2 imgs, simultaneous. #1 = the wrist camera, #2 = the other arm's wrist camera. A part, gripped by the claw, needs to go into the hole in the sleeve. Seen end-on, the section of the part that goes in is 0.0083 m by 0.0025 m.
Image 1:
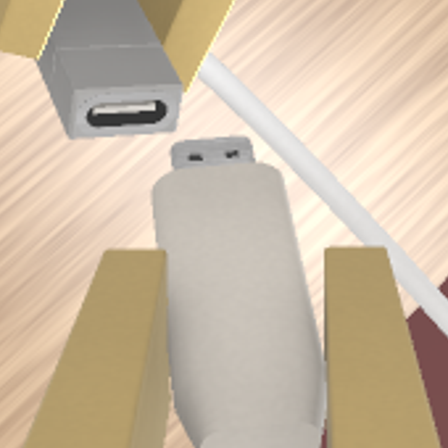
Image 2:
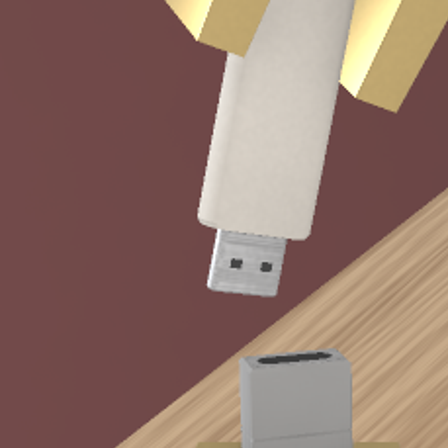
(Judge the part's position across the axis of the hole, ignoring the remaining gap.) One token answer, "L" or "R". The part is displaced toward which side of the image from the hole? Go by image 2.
L
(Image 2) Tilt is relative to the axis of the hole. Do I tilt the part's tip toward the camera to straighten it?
No.
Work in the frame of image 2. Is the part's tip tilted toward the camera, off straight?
Yes.
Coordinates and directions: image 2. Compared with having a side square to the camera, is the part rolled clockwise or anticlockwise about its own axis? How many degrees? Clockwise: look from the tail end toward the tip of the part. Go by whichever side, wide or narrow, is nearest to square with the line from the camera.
25 degrees anticlockwise
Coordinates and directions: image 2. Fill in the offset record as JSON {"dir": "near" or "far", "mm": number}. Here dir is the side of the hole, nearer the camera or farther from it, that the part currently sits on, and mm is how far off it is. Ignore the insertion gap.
{"dir": "near", "mm": 2.6}
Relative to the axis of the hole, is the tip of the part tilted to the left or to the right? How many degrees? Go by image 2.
12 degrees left
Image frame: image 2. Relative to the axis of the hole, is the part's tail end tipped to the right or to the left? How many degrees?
12 degrees right
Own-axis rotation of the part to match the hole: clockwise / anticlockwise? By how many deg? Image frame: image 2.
11 degrees clockwise
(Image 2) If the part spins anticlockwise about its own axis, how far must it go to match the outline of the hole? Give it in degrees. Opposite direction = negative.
-11
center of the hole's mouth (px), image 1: (127, 113)
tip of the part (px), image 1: (211, 146)
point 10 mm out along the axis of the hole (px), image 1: (154, 169)
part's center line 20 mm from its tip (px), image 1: (232, 275)
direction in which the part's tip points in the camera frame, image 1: [-0.14, -0.44, 0.89]
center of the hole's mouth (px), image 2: (294, 358)
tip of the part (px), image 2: (241, 292)
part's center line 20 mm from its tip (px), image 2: (275, 115)
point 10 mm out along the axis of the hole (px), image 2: (292, 272)
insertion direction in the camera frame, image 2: [0.02, 0.99, 0.15]
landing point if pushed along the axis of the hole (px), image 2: (243, 366)
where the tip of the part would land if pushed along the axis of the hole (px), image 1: (185, 99)
